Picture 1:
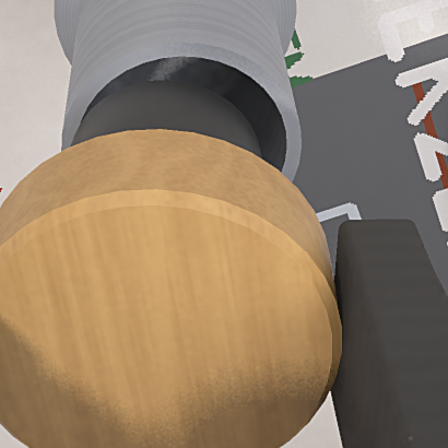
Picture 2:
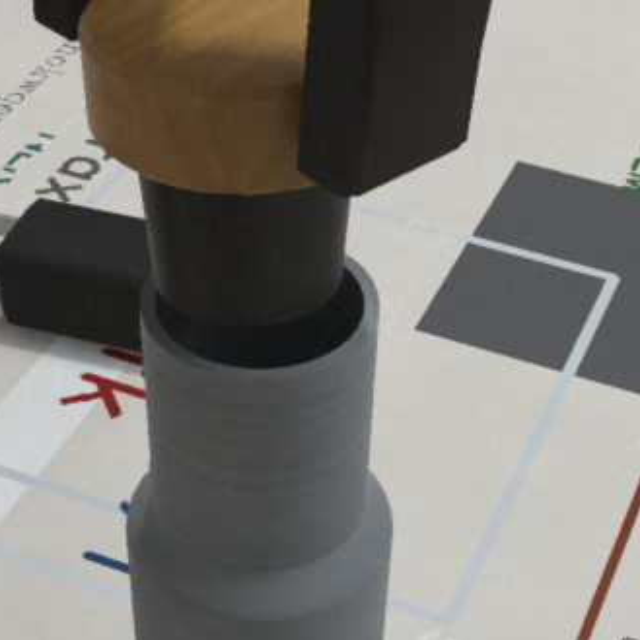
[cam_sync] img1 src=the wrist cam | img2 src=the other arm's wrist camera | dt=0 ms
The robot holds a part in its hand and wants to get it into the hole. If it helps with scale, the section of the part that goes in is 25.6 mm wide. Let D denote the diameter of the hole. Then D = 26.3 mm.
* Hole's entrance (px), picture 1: (182, 149)
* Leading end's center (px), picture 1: (166, 164)
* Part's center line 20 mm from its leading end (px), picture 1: (159, 265)
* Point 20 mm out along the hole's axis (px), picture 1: (186, 248)
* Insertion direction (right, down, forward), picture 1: [-0.07, -0.47, 0.88]
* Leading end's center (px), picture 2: (248, 271)
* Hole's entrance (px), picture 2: (260, 300)
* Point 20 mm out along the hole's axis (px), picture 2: (260, 164)
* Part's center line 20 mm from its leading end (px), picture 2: (244, 127)
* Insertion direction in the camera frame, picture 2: [-0.03, 0.72, 0.70]
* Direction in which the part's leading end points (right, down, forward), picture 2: [-0.02, 0.75, 0.66]
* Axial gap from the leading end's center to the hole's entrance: 3 mm
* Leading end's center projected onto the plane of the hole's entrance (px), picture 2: (248, 293)
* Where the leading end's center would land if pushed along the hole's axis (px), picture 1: (165, 149)

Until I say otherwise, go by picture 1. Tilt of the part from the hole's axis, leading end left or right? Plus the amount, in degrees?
3° right

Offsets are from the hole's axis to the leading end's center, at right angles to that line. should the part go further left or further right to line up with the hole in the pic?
further right

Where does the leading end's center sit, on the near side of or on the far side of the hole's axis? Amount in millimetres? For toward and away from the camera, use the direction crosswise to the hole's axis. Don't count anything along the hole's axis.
0 mm

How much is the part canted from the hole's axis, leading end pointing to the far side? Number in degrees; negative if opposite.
1

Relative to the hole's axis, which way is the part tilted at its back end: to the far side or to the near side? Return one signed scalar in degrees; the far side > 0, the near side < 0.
-1

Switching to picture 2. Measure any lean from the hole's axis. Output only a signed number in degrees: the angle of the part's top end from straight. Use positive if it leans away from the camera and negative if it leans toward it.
3
